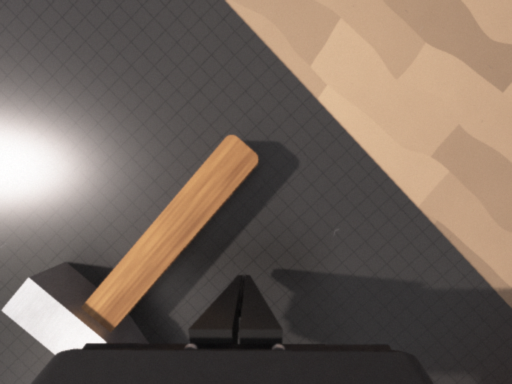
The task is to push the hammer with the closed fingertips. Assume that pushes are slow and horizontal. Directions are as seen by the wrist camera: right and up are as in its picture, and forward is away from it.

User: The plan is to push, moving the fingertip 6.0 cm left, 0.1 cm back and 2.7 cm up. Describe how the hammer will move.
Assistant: It slides, and turns counterclockwise by about 20° (seen from above).

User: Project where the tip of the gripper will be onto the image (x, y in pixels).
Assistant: [148, 236]

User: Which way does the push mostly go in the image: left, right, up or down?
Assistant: left

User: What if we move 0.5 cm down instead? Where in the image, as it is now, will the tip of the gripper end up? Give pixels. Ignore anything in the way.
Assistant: [244, 286]

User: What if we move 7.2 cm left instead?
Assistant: [131, 278]
